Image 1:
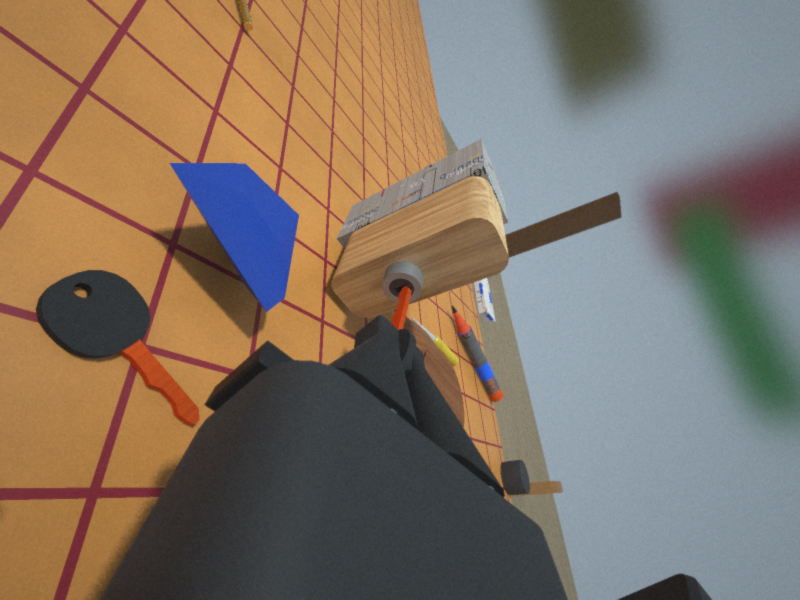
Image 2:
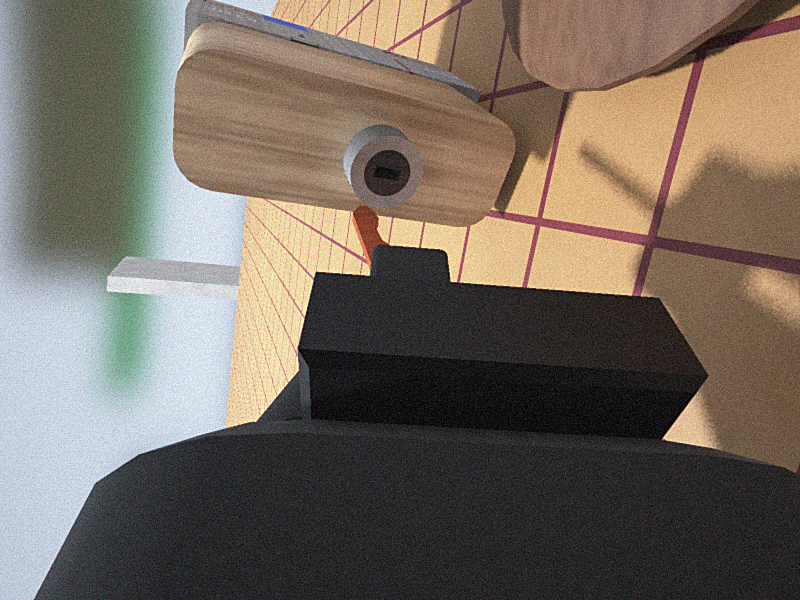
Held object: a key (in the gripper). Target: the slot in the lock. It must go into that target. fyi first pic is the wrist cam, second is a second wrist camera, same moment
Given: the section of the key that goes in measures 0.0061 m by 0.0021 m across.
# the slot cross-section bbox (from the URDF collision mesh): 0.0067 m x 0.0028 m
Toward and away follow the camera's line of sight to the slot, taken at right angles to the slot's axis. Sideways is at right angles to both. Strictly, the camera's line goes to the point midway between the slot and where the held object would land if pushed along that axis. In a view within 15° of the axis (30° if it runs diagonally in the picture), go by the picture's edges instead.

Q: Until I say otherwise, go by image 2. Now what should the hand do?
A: Swing the key's rear end 2.8° to the right and 3.2° toward the viewer, pivoting on its leading end. Roll it 12.4° clockwise, as seen from its rear end. Shift the key 9.6 mm to the right. Then push it straight in.
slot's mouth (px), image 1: [401, 288]
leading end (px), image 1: [405, 288]
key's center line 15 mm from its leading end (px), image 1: [400, 310]
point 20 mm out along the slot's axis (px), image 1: [395, 318]
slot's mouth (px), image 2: [387, 173]
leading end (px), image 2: [362, 209]
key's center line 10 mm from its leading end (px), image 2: [371, 232]
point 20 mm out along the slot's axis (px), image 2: [410, 208]
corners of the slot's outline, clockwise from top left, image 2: [376, 166], [401, 170], [398, 181], [373, 176]
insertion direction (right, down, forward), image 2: [-0.28, -0.58, 0.77]
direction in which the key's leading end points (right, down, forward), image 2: [-0.26, -0.64, 0.73]
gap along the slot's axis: 10.2 mm
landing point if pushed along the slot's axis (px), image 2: [353, 192]
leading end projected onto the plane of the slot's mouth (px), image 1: [408, 273]
